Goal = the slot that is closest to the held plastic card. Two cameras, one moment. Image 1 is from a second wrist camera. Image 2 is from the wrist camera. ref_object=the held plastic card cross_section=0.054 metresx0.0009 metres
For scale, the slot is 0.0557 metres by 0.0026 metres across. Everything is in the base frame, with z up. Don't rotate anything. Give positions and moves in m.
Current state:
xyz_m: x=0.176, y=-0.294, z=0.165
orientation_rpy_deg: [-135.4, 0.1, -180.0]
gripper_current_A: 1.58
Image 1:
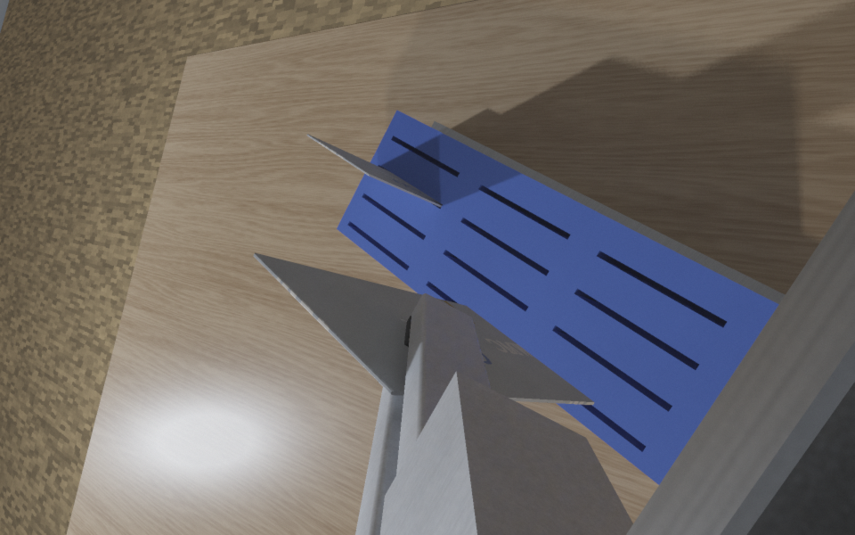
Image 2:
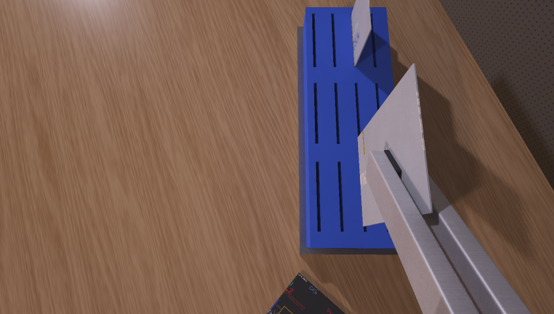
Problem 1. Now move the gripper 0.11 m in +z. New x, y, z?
x=0.176, y=-0.294, z=0.275
